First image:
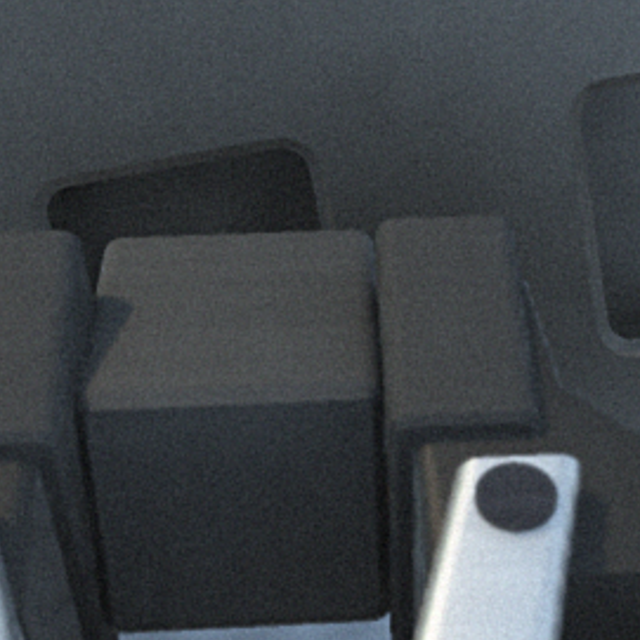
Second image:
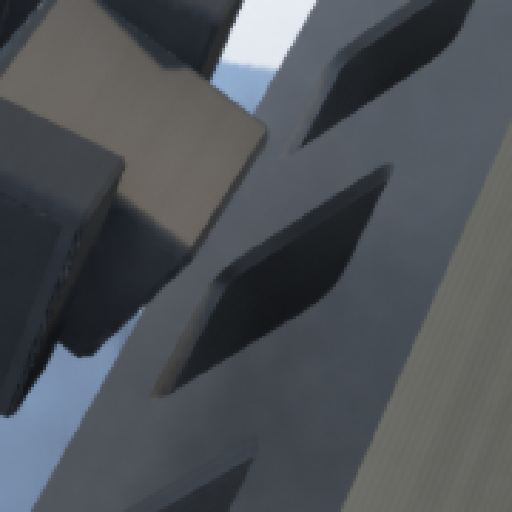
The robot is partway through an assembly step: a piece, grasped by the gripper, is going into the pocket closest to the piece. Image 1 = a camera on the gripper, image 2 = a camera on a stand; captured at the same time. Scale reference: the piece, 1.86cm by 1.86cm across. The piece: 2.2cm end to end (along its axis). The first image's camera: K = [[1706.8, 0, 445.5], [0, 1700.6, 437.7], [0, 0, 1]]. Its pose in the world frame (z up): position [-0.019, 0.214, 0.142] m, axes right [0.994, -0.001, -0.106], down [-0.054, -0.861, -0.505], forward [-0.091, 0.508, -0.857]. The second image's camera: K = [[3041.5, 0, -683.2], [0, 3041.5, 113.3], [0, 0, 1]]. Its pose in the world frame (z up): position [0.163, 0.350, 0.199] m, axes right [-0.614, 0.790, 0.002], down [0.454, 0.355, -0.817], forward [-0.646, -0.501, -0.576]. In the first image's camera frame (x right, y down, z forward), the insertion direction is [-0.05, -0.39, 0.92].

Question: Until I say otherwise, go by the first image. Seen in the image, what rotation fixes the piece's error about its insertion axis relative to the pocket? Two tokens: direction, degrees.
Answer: anticlockwise 9
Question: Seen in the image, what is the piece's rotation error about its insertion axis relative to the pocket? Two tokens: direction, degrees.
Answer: clockwise 9
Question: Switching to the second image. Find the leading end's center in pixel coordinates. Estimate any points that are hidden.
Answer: (179, 248)
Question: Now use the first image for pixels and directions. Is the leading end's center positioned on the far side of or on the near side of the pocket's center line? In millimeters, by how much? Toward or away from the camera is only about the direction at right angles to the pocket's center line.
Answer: 0 mm
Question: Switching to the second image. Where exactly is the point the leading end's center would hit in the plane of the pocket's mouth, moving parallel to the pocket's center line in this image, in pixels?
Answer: (244, 314)
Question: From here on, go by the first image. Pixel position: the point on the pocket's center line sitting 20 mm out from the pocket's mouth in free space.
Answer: (177, 393)
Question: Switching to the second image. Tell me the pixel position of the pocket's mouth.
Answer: (271, 282)
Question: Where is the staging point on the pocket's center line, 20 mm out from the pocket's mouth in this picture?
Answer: (106, 116)
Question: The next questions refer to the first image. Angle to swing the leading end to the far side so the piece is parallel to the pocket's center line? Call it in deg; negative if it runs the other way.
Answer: 10
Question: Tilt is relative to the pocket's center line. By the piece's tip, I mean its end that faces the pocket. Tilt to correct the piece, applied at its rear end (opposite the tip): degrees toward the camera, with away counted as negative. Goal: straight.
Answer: 10°
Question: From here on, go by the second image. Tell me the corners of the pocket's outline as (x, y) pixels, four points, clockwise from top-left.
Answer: (220, 273), (389, 164), (327, 292), (153, 399)
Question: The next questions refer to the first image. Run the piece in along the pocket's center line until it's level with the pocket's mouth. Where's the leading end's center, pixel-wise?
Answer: (253, 308)
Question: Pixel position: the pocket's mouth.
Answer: (201, 297)
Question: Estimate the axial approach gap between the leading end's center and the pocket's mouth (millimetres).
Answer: 8
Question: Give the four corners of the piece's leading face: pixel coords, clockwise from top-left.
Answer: (116, 243), (361, 234), (368, 436), (141, 446)
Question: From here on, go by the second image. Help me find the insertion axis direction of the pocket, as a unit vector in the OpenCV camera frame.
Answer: [0.70, 0.71, 0.01]
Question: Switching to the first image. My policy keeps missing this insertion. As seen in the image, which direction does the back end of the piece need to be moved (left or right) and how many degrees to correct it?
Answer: Left, 4 degrees
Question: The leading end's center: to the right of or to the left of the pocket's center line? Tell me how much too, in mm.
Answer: 4 mm right
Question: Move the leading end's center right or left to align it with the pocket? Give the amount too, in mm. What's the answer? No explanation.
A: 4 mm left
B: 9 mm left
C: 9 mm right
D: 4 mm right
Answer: A
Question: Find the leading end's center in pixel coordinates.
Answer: (247, 343)
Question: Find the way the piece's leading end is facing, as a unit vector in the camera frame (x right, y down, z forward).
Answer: [-0.07, -0.55, 0.83]
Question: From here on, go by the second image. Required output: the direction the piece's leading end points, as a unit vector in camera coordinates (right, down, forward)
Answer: [0.78, 0.62, -0.13]
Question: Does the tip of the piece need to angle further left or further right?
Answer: Further left
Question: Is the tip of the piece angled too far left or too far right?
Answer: Too far right
